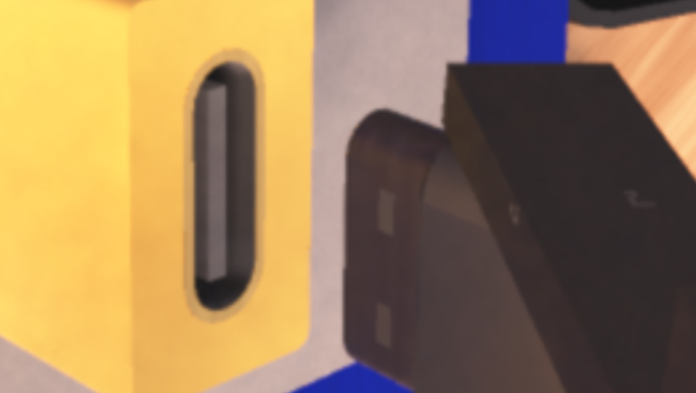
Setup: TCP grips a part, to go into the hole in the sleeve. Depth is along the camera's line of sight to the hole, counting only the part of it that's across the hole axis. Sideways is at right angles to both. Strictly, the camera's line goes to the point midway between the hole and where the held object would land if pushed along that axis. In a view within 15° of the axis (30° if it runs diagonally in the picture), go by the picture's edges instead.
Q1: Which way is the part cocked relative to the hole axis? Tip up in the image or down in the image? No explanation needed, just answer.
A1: Up

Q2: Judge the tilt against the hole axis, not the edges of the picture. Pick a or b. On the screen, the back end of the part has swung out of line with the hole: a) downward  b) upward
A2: a

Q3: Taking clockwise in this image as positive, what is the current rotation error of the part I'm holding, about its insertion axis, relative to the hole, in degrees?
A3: -3°

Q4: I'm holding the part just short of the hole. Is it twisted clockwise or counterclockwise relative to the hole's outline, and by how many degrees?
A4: Counterclockwise, 3 degrees.

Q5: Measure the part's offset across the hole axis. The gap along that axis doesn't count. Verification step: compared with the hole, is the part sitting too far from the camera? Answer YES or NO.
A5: YES

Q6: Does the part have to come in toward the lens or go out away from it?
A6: in

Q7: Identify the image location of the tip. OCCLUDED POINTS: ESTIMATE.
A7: [369, 235]

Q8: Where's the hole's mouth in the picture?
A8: [224, 187]

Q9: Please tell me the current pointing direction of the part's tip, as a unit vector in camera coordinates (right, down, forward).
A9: [-0.62, -0.21, 0.76]

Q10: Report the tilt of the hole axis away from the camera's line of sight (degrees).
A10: 48°

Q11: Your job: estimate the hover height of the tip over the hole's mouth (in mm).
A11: 11.9 mm

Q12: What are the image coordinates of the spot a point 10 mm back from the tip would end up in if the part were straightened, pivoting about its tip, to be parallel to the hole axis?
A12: [492, 283]

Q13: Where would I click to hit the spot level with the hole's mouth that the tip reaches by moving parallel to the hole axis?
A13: [243, 185]

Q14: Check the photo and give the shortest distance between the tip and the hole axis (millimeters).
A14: 1.9 mm
